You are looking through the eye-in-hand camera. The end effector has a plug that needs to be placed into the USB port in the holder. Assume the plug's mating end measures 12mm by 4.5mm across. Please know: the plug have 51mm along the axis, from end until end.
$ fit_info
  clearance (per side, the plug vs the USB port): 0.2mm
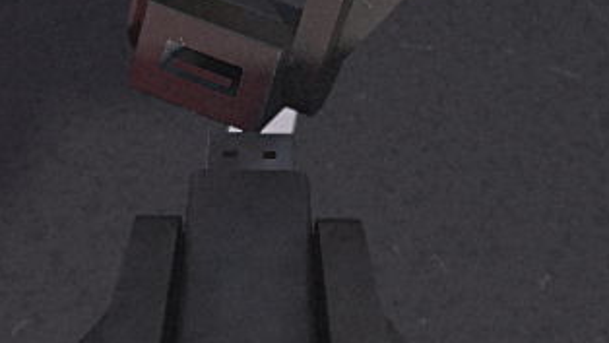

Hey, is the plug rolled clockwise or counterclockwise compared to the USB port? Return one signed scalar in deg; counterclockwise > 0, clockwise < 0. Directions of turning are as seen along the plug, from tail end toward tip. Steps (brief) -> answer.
Across its tip, its midline runs from [207, 143] to [292, 145]
Matched to the USB port, that would run from [208, 135] to [291, 152]
So it's rolled about 12° counterclockwise
=> 12
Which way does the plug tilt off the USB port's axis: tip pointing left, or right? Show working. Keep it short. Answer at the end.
Tip at [250, 144]
30 mm back along its center line: [247, 292]
If it were straight, that would be at [164, 229]
The difference has a component of 74.3 px right
At about 8.28 px/mm, that's 74.3 / 8.28 = 9.0 mm
Its tail end leans asin(9.0 / 30) = 17° that way, so its tip points left
=> left
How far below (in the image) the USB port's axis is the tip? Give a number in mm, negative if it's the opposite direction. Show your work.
Tip at [250, 144], USB port at [200, 68]
Gap along the axis ≈ 4.9 mm
Pushed straight in, it lands at [261, 133]
Its miss has a component of 59.2 px down in the image
Scale that way ≈ 6.55 px/mm
Offset = 59.2 / 6.55 = 9.0 mm
=> 9.0
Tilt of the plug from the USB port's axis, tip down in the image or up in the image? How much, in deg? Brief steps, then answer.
Tip at [250, 144]
30 mm back along its center line: [247, 292]
If it were straight, that would be at [164, 229]
The difference has a component of 61.2 px down in the image
At about 8.08 px/mm, that's 61.2 / 8.08 = 7.6 mm
Its tail end leans asin(7.6 / 30) = 15° that way, so its tip points up in the image
=> 15 deg up
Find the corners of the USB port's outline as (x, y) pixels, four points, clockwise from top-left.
[167, 39], [243, 68], [234, 98], [159, 69]
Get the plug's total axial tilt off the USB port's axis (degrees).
23
